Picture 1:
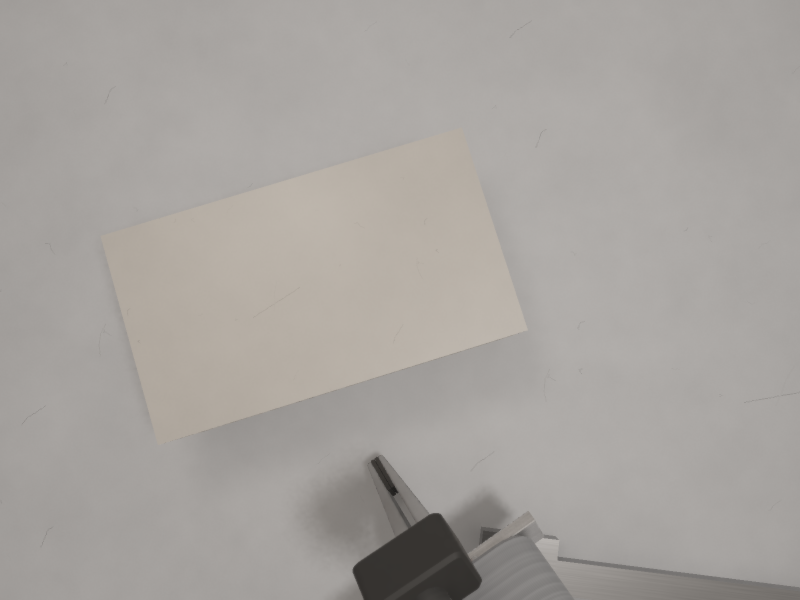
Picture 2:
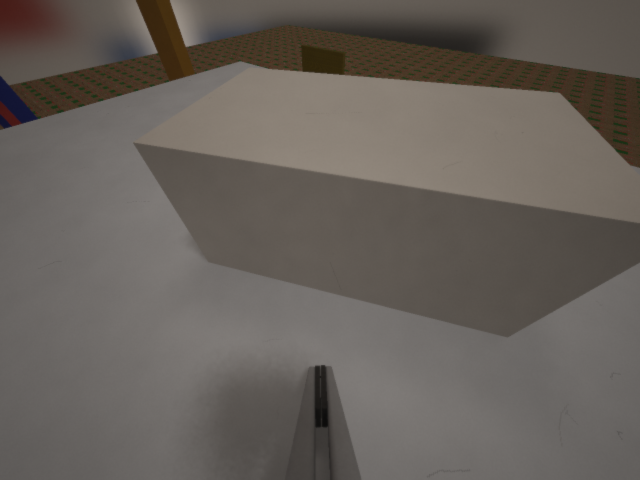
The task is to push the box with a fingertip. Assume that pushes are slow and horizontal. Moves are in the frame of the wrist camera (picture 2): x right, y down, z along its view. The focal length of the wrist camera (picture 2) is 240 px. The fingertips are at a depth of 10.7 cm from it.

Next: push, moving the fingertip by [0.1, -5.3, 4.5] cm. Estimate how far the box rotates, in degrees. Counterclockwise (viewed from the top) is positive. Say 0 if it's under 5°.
-10

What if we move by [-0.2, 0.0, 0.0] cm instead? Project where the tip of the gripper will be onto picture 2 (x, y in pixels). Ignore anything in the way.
[316, 373]

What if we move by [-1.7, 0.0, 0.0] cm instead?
[281, 373]
